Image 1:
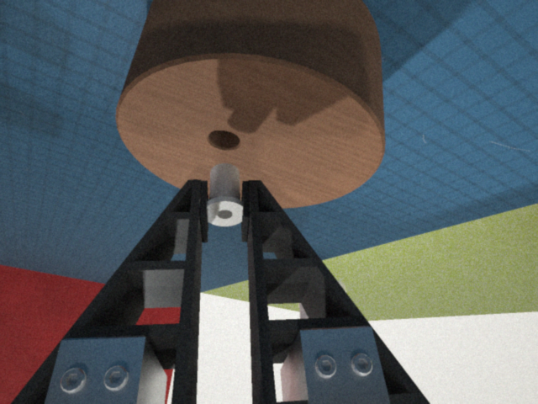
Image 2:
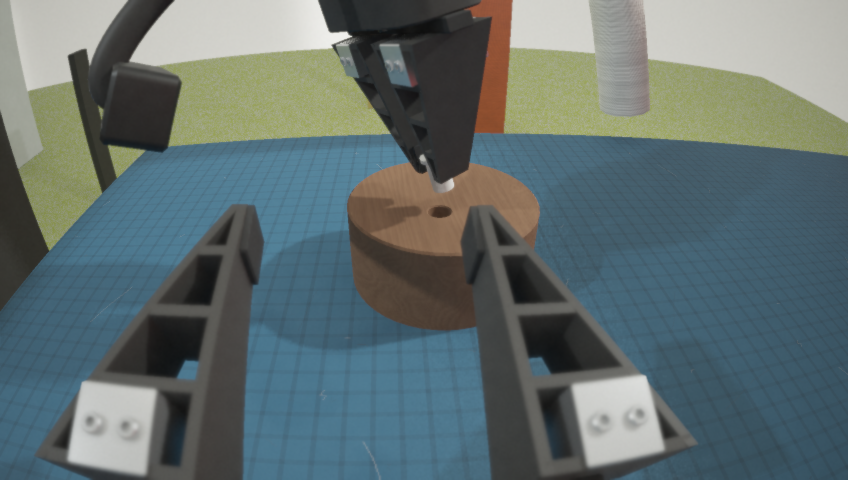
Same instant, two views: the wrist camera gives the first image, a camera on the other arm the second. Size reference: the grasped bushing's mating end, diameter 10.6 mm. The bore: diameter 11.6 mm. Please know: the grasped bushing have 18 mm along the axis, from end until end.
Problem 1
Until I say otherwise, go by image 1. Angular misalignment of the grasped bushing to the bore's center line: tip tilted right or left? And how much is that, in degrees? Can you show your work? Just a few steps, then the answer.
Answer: Tip at (225, 173)
10 mm back along its center line: (224, 194)
If it were straight, that would be at (220, 198)
The difference has a component of 3.3 px right
At about 2.87 px/mm, that's 3.3 / 2.87 = 1.1 mm
Its tail end leans asin(1.1 / 10) = 6° that way, so its tip points left
=> Left, 6°

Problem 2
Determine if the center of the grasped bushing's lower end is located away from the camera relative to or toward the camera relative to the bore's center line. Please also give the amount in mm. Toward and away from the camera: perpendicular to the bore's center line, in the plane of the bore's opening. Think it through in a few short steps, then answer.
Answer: Image 1: tip at (225, 173), bore at (224, 140)
Image 2: tip at (443, 187), bore at (439, 211)
Let g be the gap along the axis, d the offset away from image 1's camera, and s the offset to the right in image 1
s ≈ 2.3 mm
In image 1 it looks 11.5 mm out along the axis: 0.84 g + 0.54 d - 0.01 s = 11.5
In image 2 it looks 1.8 mm across the axis (right is positive): 0.89 d - 0.46 s = 1.8
Solving: g = 11.7 mm, d = 3.2 mm
=> Away, 3.2 mm

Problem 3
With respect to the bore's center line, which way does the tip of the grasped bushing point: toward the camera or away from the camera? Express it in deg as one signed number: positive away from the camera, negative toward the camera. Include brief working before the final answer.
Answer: Tip at (225, 173)
10 mm back along its center line: (224, 194)
If it were straight, that would be at (220, 198)
The difference has a component of 3.0 px toward the camera
At about 1.17 px/mm, that's 3.0 / 1.17 = 2.6 mm
Its tail end leans asin(2.6 / 10) = 15° that way, so its tip points away from the camera
=> 15
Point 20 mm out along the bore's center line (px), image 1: (215, 189)
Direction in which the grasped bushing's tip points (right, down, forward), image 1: [-0.07, -0.79, 0.61]
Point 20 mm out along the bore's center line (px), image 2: (440, 175)
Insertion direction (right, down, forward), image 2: [-0.01, 0.84, 0.54]
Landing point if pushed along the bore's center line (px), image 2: (442, 207)
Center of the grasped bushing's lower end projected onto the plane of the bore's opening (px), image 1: (229, 146)

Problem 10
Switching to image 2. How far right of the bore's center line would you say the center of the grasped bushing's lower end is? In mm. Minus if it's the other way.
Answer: 1.7

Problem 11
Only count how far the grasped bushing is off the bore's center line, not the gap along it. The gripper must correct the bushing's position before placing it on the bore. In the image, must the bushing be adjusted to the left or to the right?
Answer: To the left
